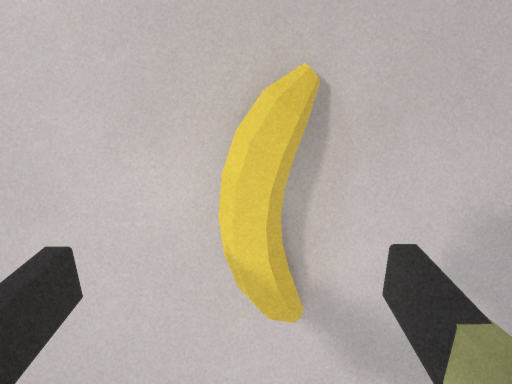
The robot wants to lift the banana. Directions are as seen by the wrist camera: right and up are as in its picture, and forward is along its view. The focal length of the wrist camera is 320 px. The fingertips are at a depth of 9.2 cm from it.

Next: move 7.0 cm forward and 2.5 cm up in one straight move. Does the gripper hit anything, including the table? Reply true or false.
true
